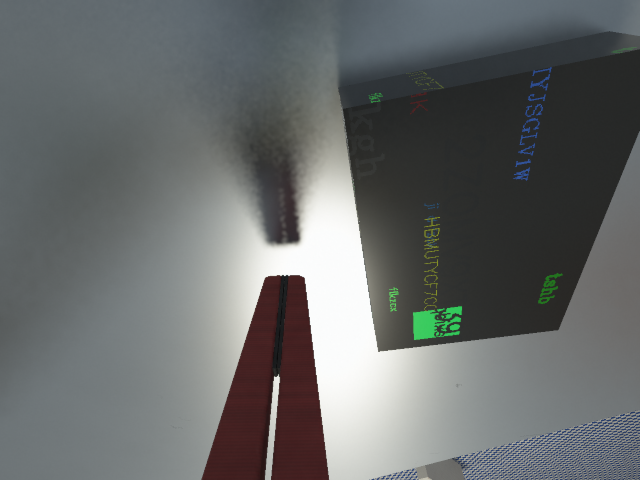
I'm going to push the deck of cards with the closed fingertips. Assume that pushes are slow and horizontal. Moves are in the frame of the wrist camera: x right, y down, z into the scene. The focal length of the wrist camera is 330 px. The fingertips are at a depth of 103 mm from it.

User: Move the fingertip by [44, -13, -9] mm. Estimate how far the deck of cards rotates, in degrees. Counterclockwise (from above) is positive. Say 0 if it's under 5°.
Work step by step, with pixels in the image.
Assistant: The push goes from [285, 279] to [437, 238].
In the image, it goes mostly right.
The center of mass is at [466, 229].
The push's line passes through the center of mass.
Pushing right, through the center of mass, slides it with almost no turn.
Answer: 0

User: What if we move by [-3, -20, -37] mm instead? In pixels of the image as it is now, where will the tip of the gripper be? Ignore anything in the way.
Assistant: [251, 203]
